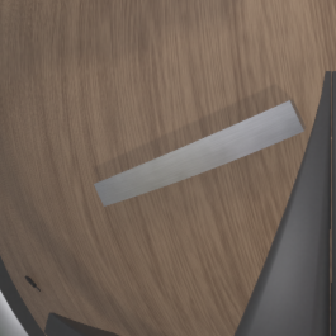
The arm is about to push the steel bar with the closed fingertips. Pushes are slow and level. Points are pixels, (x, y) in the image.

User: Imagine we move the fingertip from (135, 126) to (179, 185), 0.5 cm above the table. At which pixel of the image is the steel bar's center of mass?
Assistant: (179, 164)

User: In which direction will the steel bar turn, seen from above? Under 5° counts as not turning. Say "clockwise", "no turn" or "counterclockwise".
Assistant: counterclockwise
